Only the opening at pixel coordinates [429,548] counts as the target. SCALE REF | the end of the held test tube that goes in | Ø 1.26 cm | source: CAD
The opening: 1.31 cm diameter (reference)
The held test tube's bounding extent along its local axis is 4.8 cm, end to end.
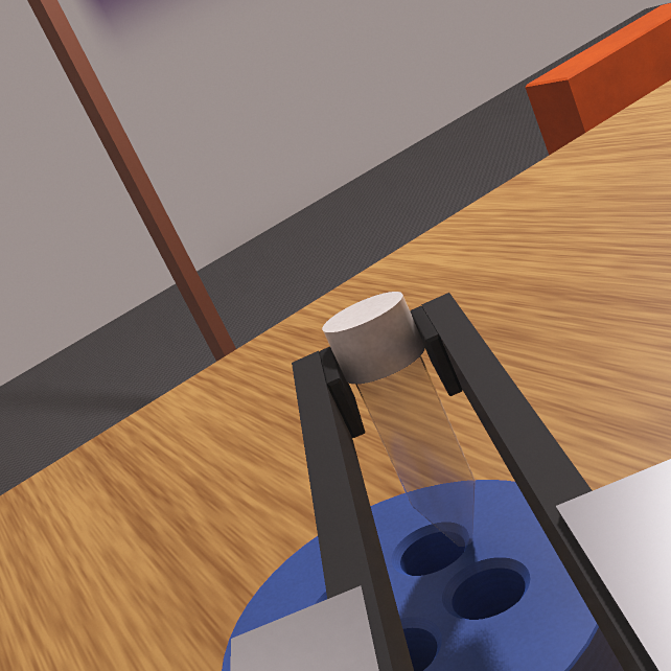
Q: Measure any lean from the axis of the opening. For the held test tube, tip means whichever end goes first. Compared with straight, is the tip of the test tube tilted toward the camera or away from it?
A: The tip is tilted 5° toward the camera.

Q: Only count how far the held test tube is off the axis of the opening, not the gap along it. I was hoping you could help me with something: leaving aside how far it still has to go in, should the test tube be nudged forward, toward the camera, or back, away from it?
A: back

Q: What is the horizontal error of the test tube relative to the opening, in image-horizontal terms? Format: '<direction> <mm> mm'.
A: right 6.5 mm

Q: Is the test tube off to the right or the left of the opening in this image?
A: The right

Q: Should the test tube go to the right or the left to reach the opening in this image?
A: The left
